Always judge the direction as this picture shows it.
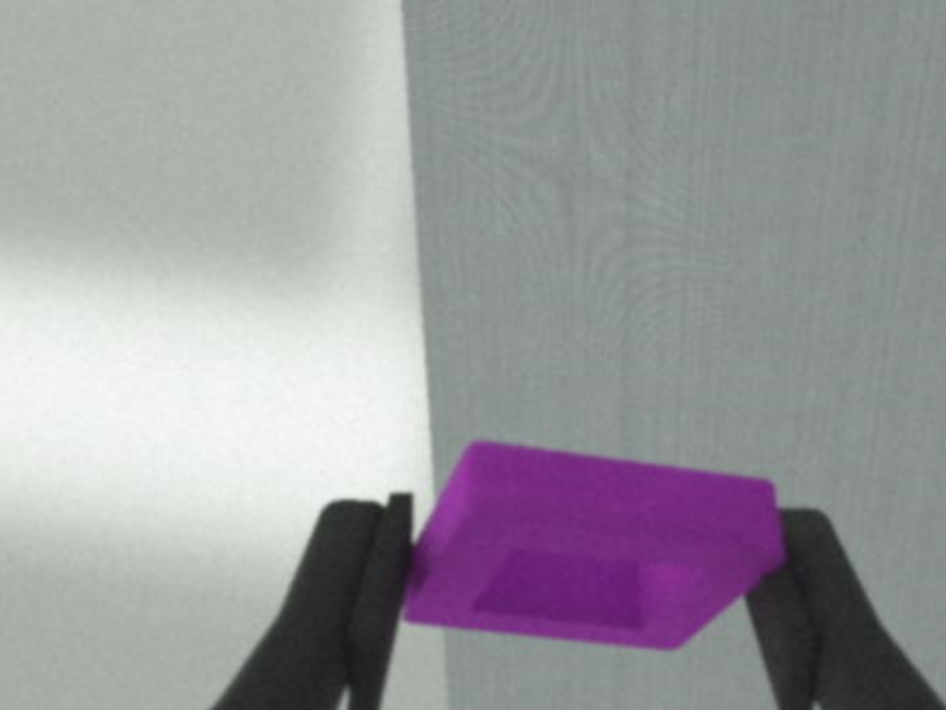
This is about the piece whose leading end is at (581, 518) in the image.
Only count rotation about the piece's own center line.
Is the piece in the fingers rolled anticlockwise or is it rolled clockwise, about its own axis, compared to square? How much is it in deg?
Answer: clockwise, 15°

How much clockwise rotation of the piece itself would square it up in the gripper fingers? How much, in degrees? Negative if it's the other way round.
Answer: -15
